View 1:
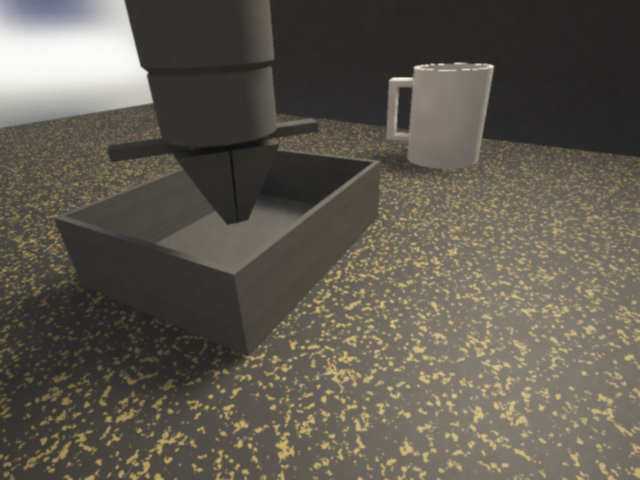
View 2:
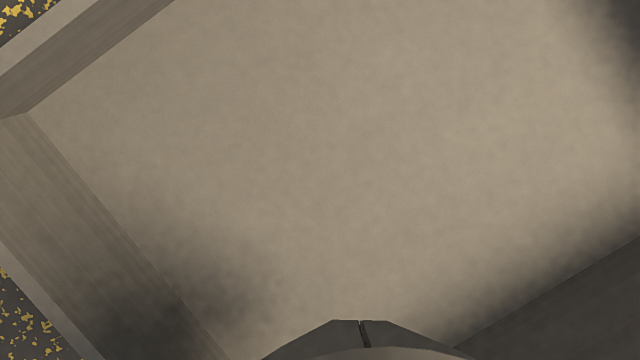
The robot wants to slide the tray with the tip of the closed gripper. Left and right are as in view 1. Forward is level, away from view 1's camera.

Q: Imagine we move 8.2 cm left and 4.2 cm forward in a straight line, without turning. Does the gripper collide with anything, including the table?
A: Yes
